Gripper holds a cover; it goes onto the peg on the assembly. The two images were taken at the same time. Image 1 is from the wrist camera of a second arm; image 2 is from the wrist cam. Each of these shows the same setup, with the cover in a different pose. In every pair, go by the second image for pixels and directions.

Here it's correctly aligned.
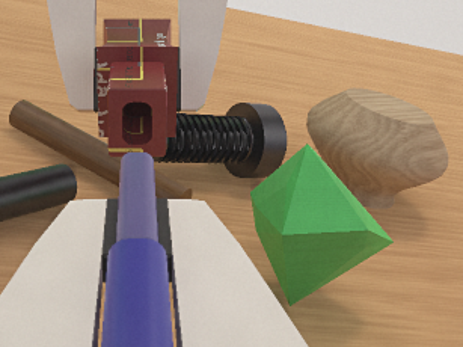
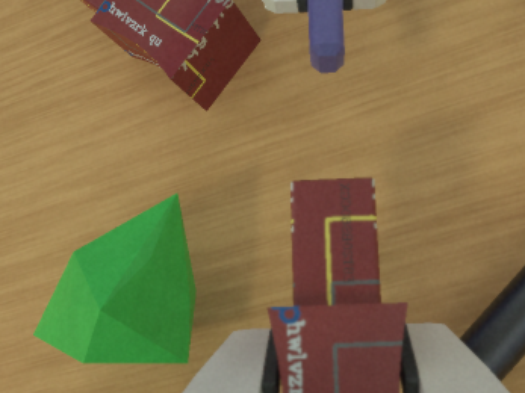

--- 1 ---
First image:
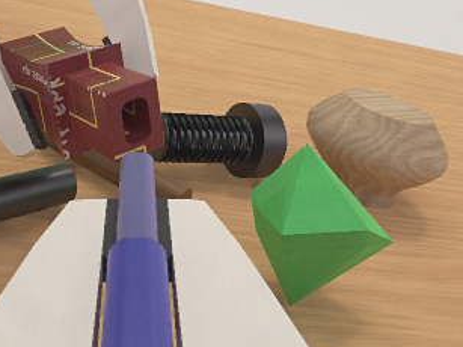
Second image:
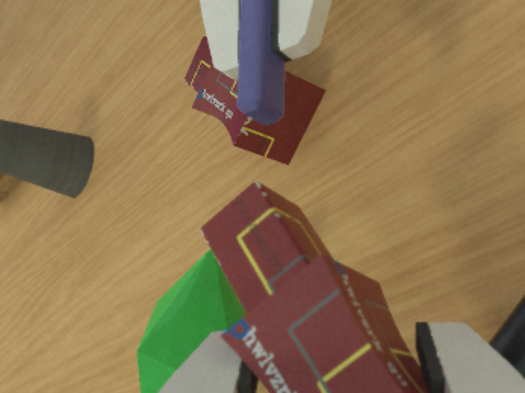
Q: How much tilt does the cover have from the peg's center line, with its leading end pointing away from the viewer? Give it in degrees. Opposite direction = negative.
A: 18
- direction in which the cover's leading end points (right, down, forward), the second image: [-0.49, -0.74, 0.46]
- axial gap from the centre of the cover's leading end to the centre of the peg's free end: 22.5 mm

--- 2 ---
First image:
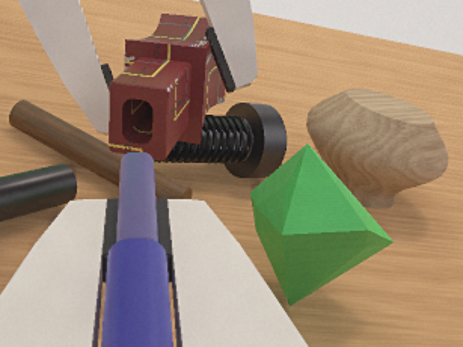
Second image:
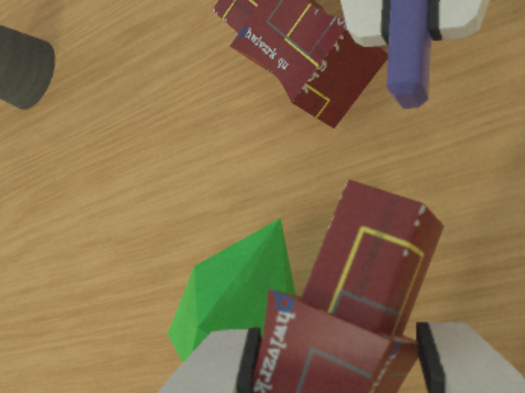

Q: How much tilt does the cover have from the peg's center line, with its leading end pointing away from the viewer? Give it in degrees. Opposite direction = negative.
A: -5
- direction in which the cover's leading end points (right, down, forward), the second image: [0.37, -0.93, 0.05]
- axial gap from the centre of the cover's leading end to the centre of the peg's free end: 20.4 mm
